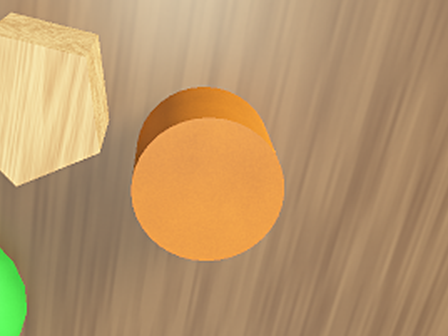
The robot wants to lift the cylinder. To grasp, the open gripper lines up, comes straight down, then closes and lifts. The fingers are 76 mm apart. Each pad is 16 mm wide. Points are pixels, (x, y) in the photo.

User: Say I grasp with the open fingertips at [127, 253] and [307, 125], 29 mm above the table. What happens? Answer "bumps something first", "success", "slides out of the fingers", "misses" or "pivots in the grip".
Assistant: success
